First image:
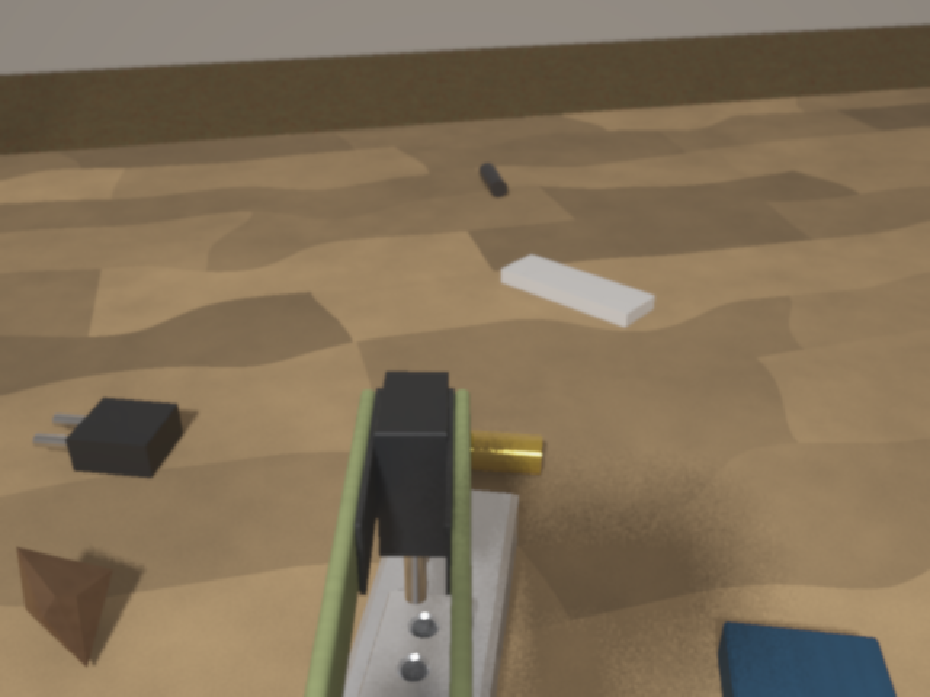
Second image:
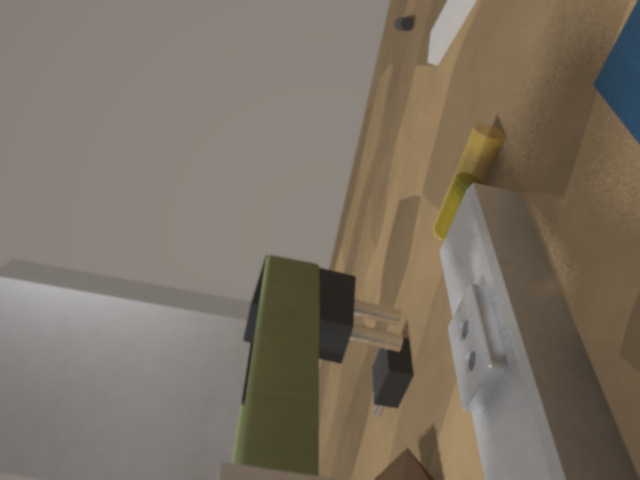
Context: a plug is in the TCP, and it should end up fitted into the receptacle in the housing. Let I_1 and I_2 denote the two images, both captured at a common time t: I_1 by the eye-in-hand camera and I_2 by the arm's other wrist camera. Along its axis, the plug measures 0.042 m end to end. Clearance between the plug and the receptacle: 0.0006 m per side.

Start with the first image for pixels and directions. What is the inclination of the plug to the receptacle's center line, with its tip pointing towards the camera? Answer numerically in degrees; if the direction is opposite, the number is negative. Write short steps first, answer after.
If it were straight, the plug would be seen about 46° from end-on
It's seen about 50° from end-on
Its tail end leans 50 - 46 = 4° further from the camera, so its tip points nearer to the camera
Final answer: +4
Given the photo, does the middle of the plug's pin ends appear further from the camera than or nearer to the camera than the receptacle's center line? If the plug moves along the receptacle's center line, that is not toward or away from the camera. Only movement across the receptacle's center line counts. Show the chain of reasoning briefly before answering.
The first image: tip at (417, 577), receptacle at (419, 646)
The second image: tip at (399, 330), receptacle at (466, 344)
Let g be the gap along the axis, d the offset away from the first image's camera, and s the offset to the right in the first image
s ≈ 0.2 mm
In the first image it looks 13.9 mm out along the axis: 0.67 g + 0.75 d = 13.9
In the second image it looks 18.8 mm out along the axis: 0.93 g + 0.3 d - 0.19 s = 18.8
Solving: g = 20.1 mm, d = 0.6 mm
Final answer: Further
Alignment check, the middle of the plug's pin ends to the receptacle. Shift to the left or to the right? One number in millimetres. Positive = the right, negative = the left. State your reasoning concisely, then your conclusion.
Tip at (417, 577), receptacle at (419, 646)
Gap along the axis ≈ 20.0 mm
Pushed straight in, it lands at (419, 643)
Its miss has a component of 0.9 px to the right
Scale that way ≈ 4.52 px/mm
Offset = 0.9 / 4.52 = 0.2 mm
Final answer: -0.2
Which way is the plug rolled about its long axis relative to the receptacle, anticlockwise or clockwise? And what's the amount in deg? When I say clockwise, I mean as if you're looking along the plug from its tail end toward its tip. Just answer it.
Anticlockwise, 8°
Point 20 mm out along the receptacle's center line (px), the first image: (416, 579)
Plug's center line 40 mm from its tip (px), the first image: (414, 410)
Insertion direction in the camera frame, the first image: [0.00, 0.87, 0.50]
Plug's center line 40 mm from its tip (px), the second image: (263, 297)
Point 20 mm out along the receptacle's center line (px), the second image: (399, 332)
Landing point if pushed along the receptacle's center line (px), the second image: (466, 342)
